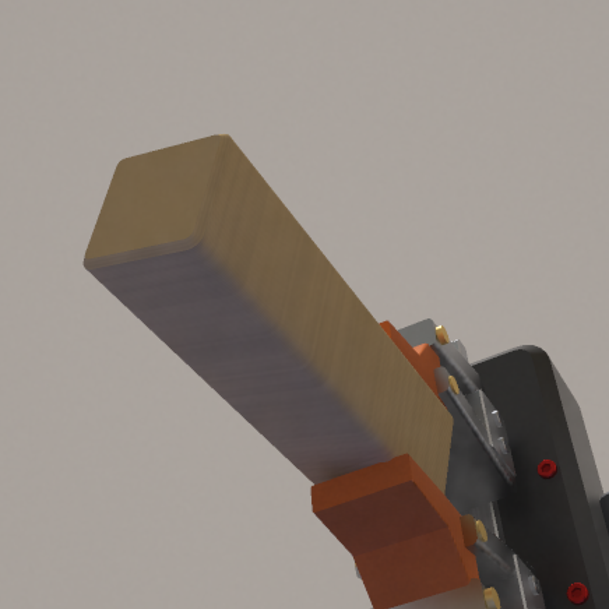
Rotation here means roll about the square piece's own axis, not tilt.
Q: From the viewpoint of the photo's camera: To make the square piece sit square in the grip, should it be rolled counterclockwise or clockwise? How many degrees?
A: 16° counterclockwise
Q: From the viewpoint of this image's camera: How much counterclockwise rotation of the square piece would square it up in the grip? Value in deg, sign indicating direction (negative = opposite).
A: 16
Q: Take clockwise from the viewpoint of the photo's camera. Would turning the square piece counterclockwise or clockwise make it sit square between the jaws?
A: Counterclockwise
